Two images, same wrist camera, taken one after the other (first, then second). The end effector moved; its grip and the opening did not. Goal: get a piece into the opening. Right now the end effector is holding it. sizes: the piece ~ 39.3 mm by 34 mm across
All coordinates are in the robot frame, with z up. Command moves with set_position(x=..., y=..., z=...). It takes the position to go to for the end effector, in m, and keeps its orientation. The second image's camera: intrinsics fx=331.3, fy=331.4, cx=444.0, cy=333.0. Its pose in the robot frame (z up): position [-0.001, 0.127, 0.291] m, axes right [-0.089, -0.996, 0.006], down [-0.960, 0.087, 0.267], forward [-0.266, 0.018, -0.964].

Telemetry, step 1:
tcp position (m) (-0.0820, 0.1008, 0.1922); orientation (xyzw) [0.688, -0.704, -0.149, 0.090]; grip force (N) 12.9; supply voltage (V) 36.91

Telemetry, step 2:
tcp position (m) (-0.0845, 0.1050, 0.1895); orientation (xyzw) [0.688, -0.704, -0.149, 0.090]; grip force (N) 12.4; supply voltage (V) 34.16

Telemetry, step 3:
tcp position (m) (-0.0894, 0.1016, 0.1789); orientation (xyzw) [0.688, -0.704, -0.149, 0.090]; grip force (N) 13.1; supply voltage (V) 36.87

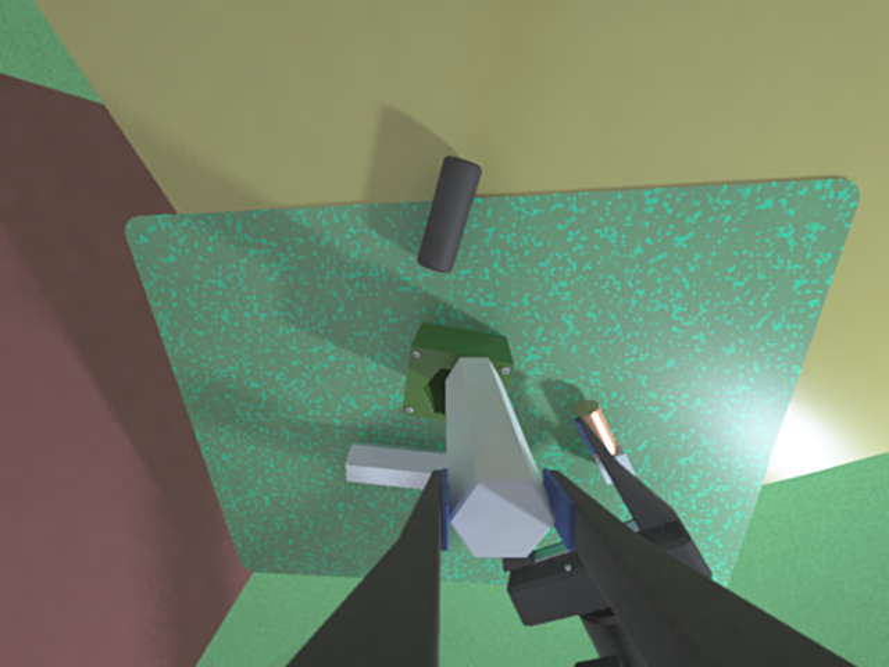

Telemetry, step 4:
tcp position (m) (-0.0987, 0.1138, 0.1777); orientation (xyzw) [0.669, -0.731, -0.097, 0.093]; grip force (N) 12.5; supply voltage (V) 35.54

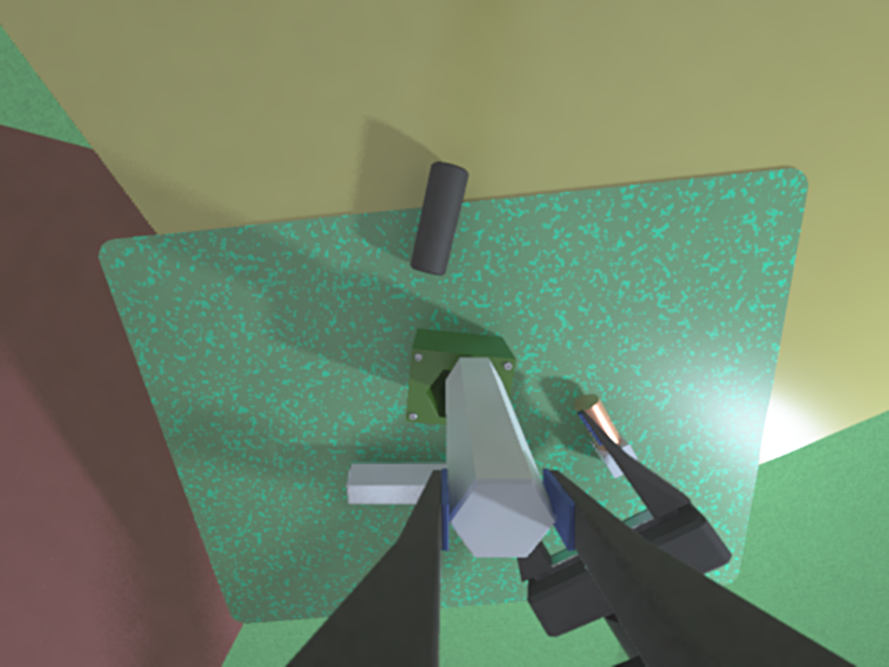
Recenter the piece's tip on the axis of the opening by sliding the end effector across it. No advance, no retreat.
set_position(x=-0.1128, y=0.1273, z=0.1777)
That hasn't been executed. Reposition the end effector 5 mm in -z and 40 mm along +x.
set_position(x=-0.0587, y=0.1138, z=0.1727)
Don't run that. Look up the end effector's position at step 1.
(-0.0820, 0.1008, 0.1922)
